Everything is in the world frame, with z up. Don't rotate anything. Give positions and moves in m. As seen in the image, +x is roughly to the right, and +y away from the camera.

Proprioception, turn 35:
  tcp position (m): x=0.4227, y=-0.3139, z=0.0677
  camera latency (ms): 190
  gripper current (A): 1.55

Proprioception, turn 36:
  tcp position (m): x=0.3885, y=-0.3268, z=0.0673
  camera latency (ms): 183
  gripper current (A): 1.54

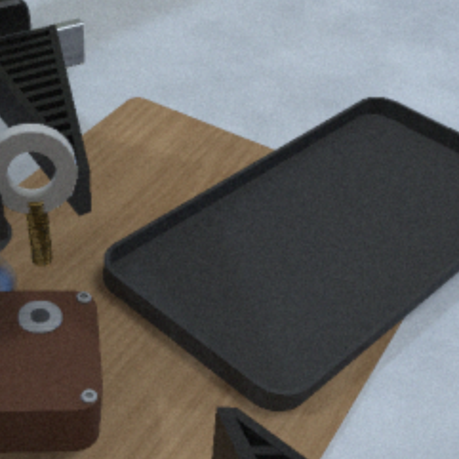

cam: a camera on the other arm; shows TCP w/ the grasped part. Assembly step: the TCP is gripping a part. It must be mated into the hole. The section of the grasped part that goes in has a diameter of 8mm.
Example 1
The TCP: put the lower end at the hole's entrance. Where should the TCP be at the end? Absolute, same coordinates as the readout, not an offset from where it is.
x=0.3867, y=-0.3262, z=0.0381
